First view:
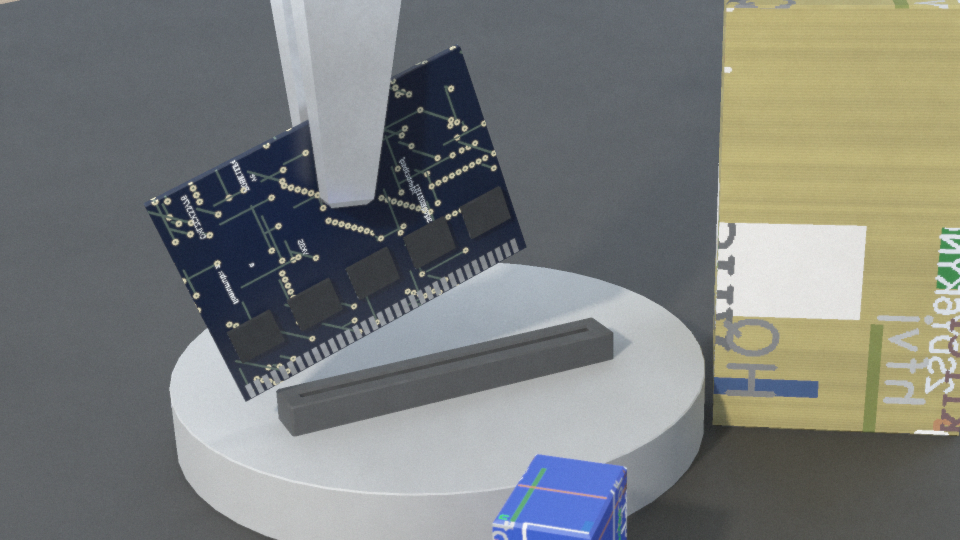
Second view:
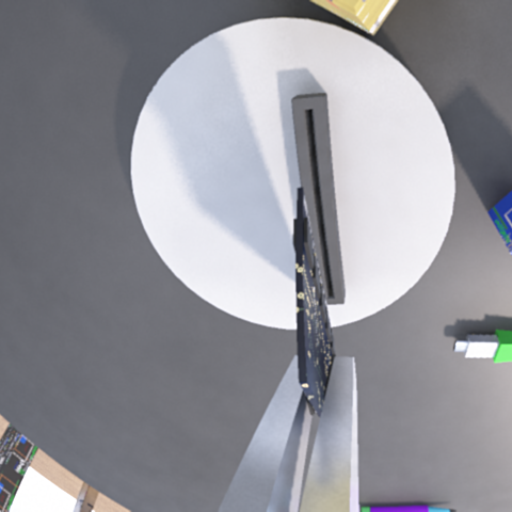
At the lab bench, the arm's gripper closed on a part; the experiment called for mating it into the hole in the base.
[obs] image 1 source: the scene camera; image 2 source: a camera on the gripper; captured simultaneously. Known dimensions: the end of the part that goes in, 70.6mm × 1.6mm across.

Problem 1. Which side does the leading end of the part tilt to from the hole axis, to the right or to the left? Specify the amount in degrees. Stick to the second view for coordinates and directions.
13° left
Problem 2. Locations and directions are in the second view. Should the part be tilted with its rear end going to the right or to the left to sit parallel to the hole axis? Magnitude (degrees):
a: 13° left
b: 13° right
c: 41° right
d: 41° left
a
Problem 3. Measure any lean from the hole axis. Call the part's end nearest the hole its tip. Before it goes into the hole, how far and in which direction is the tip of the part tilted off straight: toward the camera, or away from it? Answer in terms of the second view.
16° toward the camera
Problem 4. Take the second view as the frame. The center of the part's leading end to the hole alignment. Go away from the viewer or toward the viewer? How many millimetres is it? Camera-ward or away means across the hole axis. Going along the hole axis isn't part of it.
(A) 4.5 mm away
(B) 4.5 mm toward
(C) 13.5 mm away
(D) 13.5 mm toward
D
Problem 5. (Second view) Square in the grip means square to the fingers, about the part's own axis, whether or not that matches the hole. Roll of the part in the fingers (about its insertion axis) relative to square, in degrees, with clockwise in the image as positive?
2°
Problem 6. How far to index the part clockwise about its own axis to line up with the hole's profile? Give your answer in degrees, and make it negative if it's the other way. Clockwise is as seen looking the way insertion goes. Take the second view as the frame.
-1
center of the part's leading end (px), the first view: (388, 321)
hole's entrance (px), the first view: (450, 359)
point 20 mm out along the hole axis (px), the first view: (447, 277)
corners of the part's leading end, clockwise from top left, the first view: (249, 395), (518, 247), (521, 250), (251, 399)
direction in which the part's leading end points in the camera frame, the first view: [0.28, 0.77, 0.58]
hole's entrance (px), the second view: (319, 214)
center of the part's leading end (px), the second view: (316, 268)
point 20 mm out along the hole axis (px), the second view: (310, 243)
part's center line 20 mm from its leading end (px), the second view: (319, 321)
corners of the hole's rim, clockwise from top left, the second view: (304, 112), (312, 111), (333, 295), (327, 295)
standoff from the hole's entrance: 12.0 mm
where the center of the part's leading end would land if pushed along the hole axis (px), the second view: (321, 249)
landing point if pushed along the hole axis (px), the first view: (391, 371)
